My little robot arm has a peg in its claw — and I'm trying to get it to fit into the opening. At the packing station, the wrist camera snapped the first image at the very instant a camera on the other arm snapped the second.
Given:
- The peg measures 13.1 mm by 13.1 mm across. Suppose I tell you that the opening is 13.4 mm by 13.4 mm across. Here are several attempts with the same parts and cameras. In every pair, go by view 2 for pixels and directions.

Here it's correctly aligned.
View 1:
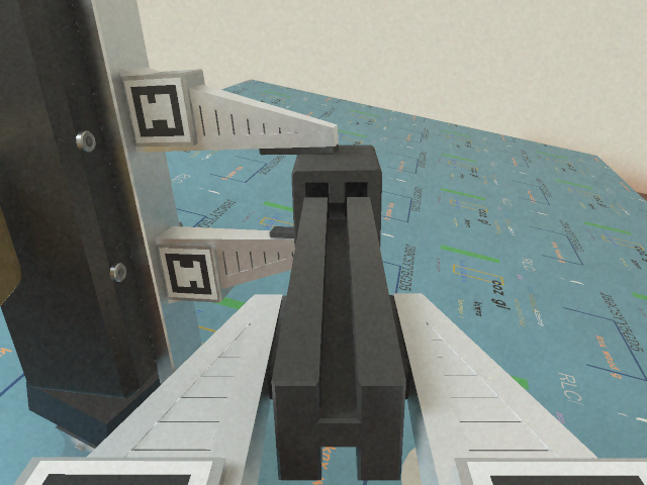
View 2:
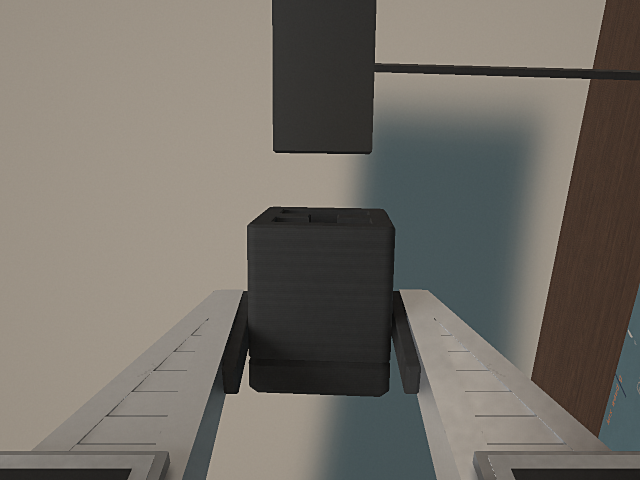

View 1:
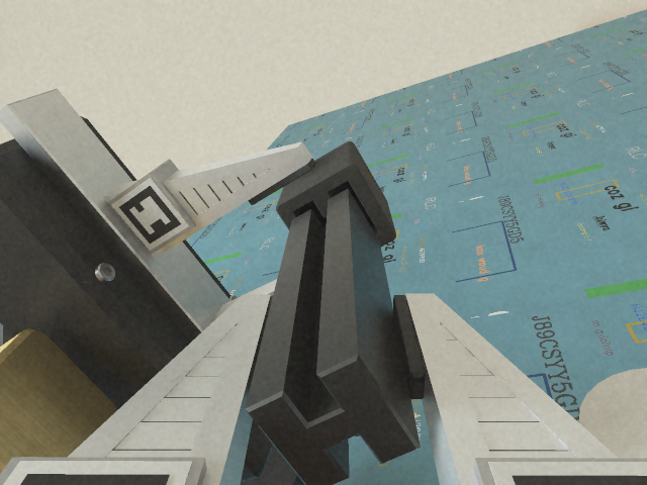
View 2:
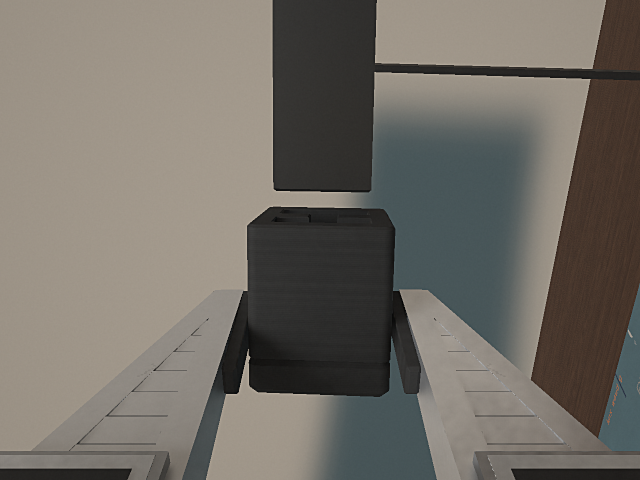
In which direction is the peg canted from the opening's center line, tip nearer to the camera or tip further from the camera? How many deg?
0°
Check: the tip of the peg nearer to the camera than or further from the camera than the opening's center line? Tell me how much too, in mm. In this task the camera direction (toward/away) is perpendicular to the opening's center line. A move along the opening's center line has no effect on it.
0.1 mm nearer
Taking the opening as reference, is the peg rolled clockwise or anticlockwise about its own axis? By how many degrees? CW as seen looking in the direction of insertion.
0°
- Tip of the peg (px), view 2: [324, 188]
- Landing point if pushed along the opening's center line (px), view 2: [324, 215]
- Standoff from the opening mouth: 4.1 mm

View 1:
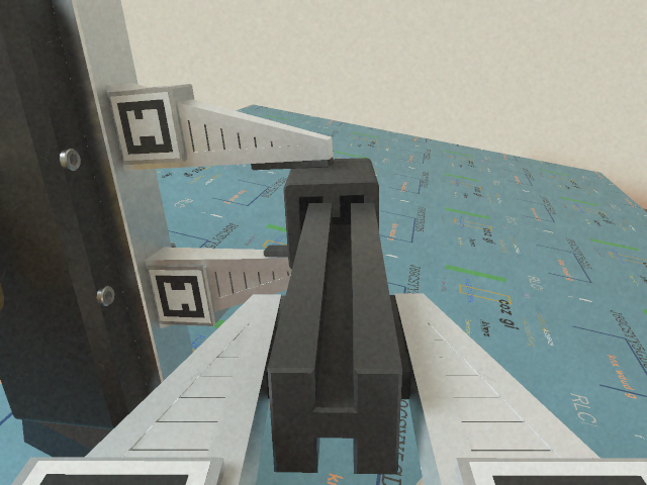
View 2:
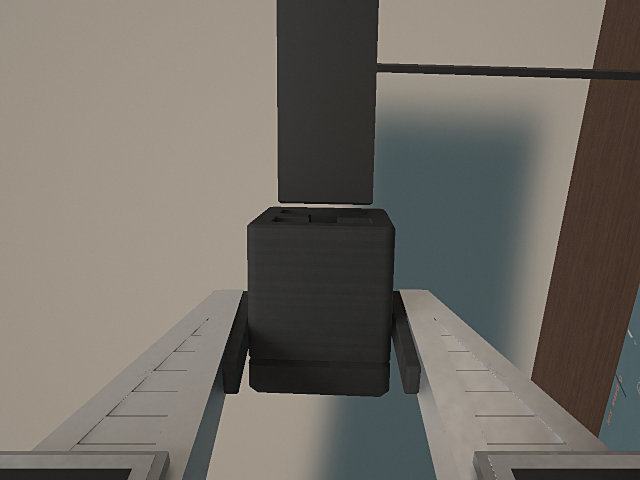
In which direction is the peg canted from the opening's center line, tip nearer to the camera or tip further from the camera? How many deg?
1° further
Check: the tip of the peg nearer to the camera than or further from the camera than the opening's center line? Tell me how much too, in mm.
1.8 mm further
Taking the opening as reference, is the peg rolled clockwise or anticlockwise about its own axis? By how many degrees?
1° clockwise
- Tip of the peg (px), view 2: [327, 198]
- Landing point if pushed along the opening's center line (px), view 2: [327, 213]
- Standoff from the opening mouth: 2.3 mm

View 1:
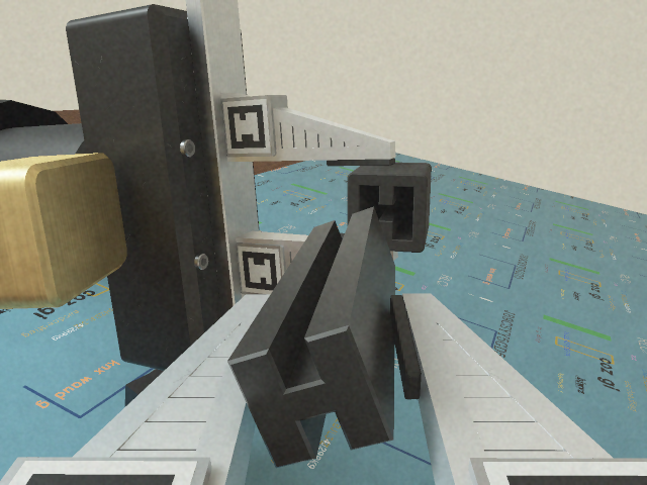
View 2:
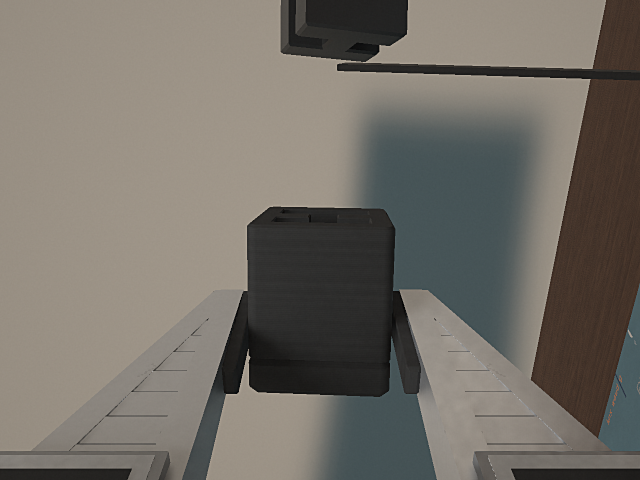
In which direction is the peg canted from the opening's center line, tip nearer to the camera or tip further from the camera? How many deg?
6° nearer
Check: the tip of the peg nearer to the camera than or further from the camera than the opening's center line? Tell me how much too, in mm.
3.5 mm nearer
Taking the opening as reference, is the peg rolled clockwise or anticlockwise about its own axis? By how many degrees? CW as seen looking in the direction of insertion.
21° anticlockwise
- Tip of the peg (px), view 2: [339, 46]
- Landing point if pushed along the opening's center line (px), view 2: [336, 219]
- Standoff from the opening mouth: 23.3 mm

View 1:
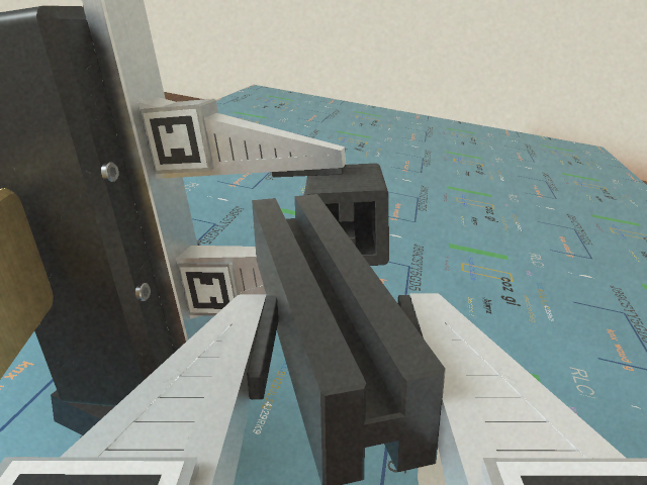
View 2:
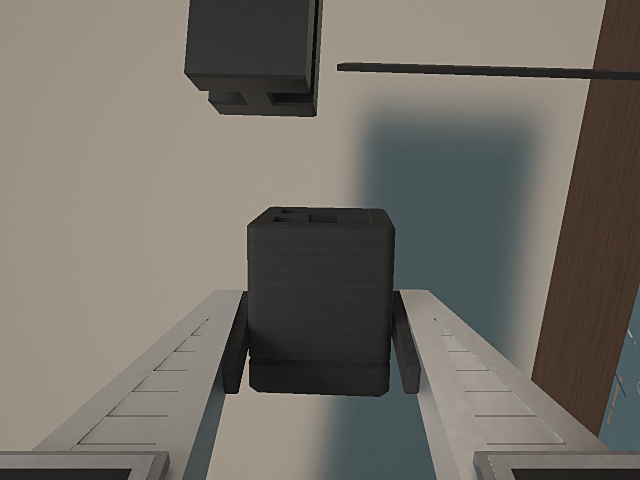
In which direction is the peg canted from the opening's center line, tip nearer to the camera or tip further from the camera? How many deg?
15° nearer
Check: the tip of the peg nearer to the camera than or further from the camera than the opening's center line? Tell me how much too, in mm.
11.6 mm nearer
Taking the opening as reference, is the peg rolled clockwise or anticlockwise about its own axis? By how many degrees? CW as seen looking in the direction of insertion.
2° clockwise
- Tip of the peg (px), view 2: [256, 99]
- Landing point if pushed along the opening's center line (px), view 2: [258, 228]
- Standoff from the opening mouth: 15.6 mm
